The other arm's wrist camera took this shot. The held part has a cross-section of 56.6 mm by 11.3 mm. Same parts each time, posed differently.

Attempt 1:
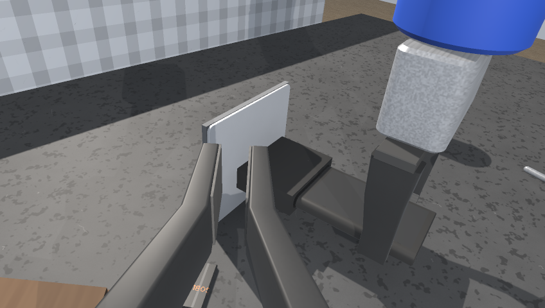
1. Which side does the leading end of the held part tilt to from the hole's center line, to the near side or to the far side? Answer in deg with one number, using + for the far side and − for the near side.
0.0
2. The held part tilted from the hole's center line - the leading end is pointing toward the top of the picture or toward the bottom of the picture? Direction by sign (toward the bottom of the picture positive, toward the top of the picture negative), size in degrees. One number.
0.1
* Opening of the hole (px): (312, 185)
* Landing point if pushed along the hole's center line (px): (312, 184)
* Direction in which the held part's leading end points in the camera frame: [-0.82, -0.37, 0.43]

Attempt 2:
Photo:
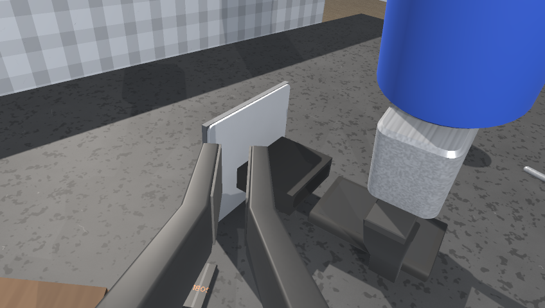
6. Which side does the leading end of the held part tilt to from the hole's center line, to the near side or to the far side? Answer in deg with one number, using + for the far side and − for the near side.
-2.6
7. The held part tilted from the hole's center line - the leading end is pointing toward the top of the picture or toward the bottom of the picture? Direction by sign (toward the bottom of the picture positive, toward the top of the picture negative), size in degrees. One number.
0.0
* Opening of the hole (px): (312, 185)
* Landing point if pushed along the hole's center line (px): (311, 191)
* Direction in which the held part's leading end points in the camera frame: [-0.84, -0.38, 0.39]

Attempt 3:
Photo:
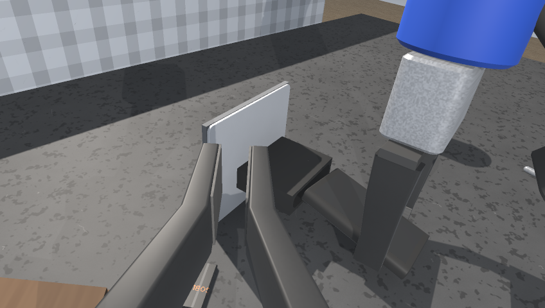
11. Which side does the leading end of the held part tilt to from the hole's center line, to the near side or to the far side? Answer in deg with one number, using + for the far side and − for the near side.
-5.3
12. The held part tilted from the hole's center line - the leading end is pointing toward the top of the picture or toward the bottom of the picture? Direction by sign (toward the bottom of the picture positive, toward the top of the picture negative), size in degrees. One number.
-12.7
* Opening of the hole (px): (312, 185)
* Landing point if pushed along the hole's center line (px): (316, 180)
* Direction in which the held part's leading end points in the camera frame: [-0.74, -0.58, 0.35]

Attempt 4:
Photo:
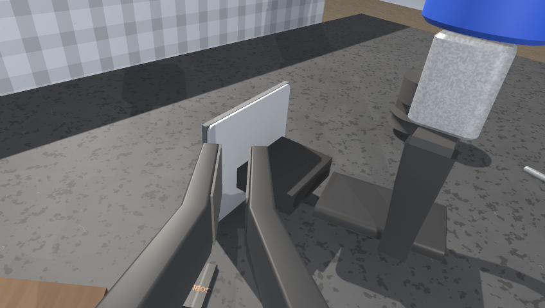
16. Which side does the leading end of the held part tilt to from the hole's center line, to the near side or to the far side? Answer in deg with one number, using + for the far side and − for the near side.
-8.5
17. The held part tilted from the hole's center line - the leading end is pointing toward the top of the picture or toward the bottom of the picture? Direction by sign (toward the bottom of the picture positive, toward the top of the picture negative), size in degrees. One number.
7.4
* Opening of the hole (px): (312, 185)
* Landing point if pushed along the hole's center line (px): (310, 186)
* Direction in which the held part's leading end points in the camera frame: [-0.91, -0.28, 0.29]

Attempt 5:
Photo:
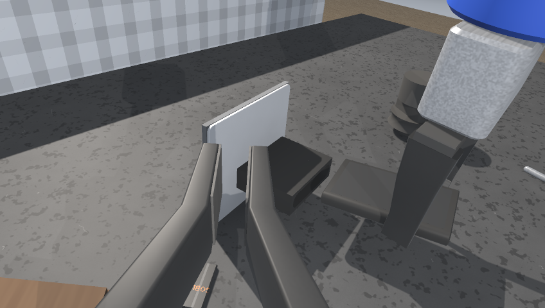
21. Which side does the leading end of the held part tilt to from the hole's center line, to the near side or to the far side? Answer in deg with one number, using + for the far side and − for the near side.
-1.8
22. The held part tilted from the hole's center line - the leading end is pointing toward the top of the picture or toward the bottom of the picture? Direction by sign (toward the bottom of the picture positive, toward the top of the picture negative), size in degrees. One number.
7.1
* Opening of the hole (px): (312, 185)
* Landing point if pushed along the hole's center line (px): (320, 173)
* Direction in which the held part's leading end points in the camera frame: [-0.88, -0.26, 0.40]

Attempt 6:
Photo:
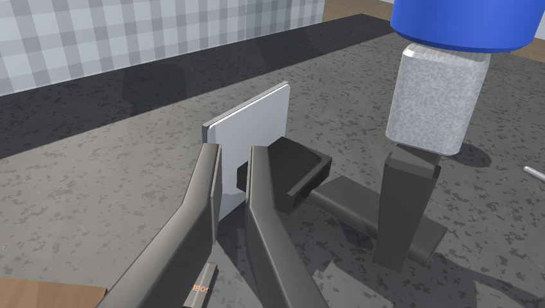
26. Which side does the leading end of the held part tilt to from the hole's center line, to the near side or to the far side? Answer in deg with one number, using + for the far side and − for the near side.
3.3
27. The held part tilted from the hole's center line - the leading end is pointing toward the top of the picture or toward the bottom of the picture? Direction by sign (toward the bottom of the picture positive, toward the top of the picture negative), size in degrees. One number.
-2.8
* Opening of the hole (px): (312, 185)
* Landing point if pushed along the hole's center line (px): (315, 182)
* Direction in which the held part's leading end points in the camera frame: [-0.77, -0.41, 0.49]

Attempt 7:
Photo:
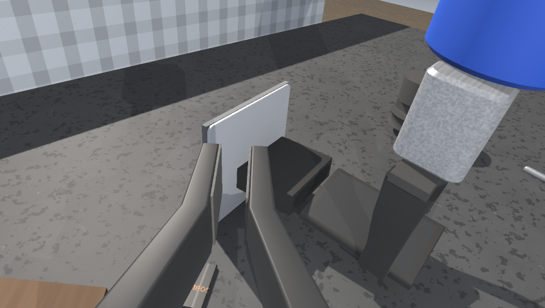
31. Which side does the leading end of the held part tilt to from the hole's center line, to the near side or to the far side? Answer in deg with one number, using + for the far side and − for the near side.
0.3
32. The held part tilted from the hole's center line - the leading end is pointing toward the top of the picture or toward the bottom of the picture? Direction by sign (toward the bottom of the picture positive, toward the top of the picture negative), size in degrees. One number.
-5.3
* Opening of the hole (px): (312, 185)
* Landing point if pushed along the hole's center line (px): (310, 187)
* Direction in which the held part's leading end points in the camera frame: [-0.77, -0.45, 0.44]

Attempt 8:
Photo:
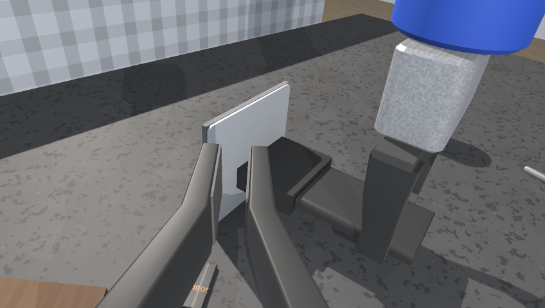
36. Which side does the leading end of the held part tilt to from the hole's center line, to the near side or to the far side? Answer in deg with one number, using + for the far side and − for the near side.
0.0
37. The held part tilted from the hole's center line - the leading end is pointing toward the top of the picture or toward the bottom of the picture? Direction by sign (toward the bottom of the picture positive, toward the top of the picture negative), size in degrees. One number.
0.0
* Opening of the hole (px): (312, 185)
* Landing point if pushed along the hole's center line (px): (312, 185)
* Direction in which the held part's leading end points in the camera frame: [-0.82, -0.37, 0.43]
